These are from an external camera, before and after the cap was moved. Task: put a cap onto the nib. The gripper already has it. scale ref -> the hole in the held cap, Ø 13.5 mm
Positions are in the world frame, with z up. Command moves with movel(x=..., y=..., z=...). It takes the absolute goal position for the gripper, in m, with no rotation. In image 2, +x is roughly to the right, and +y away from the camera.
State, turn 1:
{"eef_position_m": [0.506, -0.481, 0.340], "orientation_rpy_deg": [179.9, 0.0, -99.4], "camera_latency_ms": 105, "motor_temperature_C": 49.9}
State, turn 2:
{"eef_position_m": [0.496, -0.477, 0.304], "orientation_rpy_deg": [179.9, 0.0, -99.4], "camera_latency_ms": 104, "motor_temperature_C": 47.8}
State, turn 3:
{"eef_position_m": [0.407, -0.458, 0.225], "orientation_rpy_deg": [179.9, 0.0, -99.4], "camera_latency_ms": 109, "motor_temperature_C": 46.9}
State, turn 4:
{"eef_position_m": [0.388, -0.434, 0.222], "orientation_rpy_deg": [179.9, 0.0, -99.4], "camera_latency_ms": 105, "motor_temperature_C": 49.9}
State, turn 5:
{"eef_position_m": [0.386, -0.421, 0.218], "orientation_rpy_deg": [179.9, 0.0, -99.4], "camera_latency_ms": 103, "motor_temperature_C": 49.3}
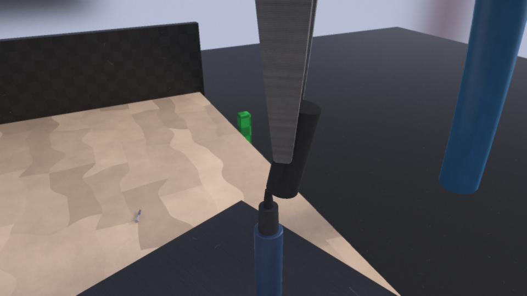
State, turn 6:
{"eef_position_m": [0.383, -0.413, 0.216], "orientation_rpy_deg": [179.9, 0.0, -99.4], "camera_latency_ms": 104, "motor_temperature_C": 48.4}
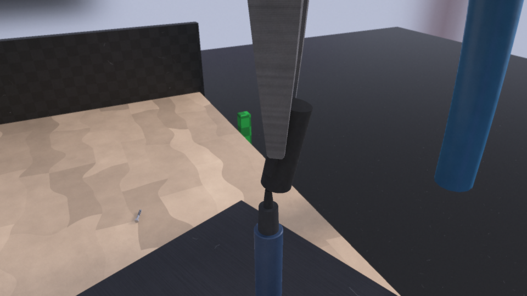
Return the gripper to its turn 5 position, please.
movel(x=0.386, y=-0.421, z=0.218)

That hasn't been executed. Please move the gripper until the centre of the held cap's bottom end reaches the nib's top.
movel(x=0.379, y=-0.412, z=0.212)

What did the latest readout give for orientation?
[179.9, 0.0, -99.4]
